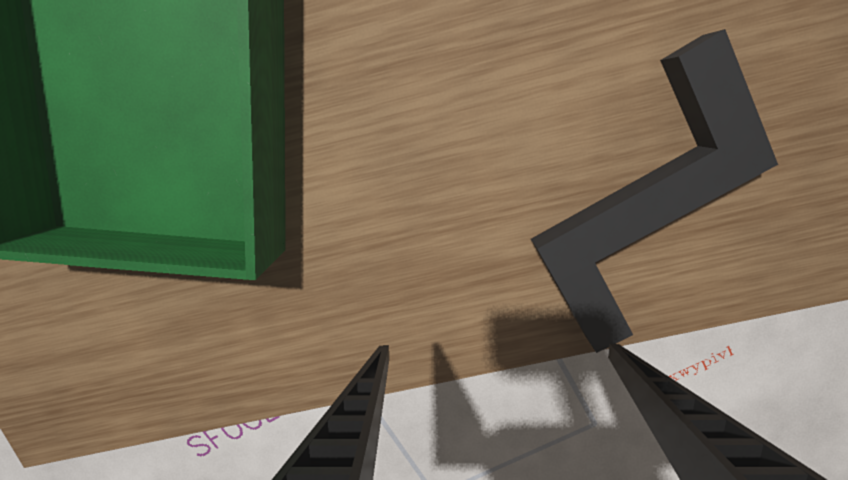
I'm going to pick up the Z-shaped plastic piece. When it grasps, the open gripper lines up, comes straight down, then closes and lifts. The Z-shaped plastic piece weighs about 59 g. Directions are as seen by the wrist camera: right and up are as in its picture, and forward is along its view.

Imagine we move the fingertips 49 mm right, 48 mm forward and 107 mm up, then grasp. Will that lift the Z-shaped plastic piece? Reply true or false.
false
